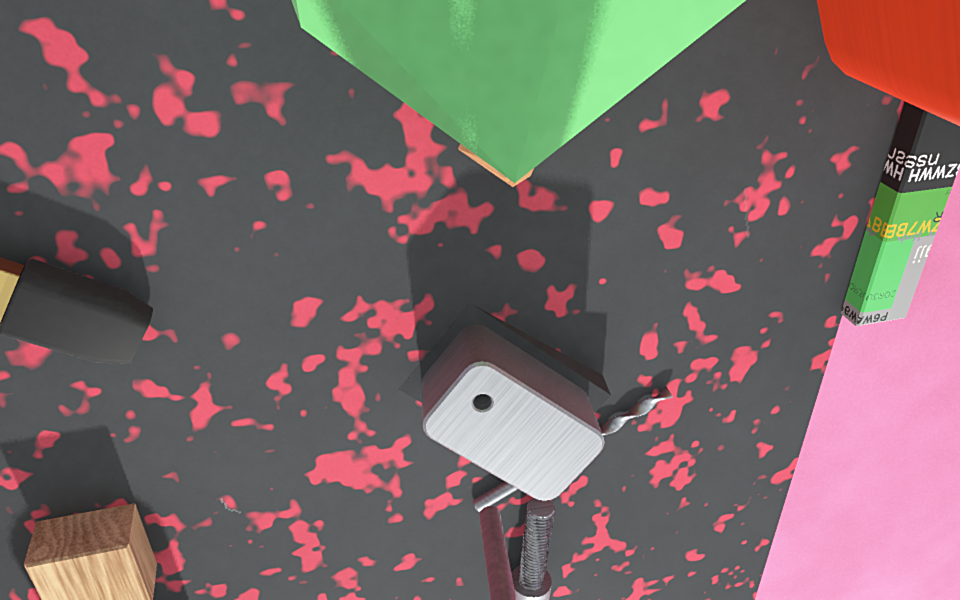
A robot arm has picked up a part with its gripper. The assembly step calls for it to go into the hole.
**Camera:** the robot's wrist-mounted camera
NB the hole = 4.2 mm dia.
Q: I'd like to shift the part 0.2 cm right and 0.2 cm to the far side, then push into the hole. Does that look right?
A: Not yet. Swing the part's back end 6° to the far side, pivoting on its leading end. Then make that move, and guide it straight in.
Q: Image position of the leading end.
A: [489, 513]
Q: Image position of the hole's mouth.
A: [482, 402]
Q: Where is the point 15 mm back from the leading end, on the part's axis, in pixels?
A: [498, 569]
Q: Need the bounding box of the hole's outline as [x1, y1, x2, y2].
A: [473, 394, 492, 410]
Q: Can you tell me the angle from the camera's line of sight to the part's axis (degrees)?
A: 35
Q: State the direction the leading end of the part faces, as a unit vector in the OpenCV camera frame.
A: [-0.07, -0.32, 0.95]
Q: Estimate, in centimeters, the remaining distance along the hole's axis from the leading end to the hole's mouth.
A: 3.8 cm
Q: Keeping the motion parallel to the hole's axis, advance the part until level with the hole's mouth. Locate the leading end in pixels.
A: [474, 398]
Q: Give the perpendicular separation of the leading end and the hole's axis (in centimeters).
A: 0.2
